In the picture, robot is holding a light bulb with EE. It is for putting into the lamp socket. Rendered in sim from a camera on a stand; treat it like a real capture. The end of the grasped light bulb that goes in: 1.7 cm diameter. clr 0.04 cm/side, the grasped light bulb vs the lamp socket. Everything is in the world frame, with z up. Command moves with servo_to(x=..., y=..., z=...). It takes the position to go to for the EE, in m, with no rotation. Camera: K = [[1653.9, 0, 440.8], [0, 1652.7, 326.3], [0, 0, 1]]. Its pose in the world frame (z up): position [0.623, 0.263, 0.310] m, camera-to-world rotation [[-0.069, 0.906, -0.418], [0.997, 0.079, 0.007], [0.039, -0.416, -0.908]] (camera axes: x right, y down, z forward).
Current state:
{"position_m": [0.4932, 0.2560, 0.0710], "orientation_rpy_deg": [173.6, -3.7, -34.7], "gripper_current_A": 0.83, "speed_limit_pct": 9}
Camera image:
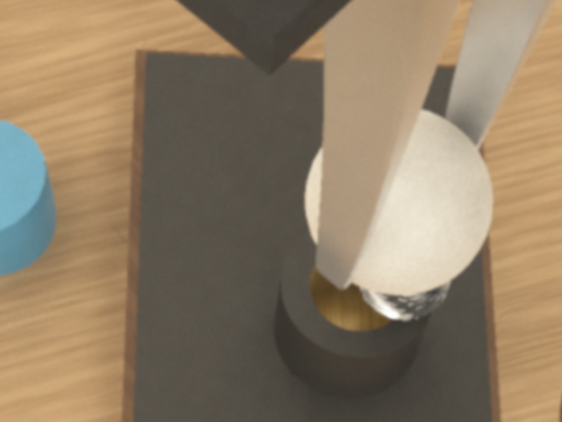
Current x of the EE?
0.4932
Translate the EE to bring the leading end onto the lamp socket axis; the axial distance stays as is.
servo_to(x=0.4946, y=0.2479, z=0.0720)
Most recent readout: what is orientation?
[173.6, -3.7, -34.7]
